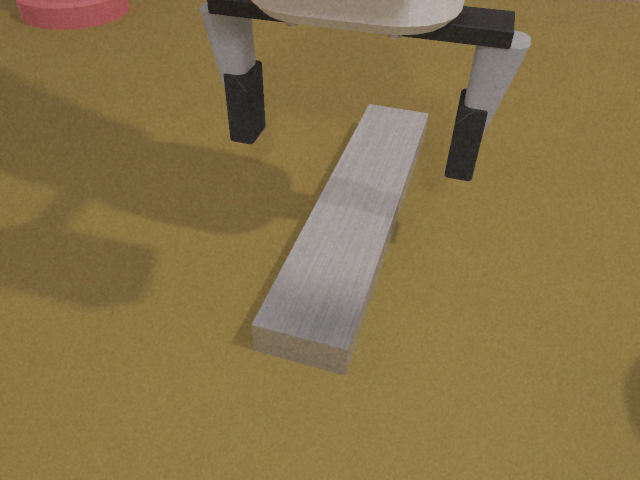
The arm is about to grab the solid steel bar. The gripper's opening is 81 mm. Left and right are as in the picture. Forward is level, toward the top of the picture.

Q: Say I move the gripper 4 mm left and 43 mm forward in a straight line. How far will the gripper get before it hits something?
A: All the way
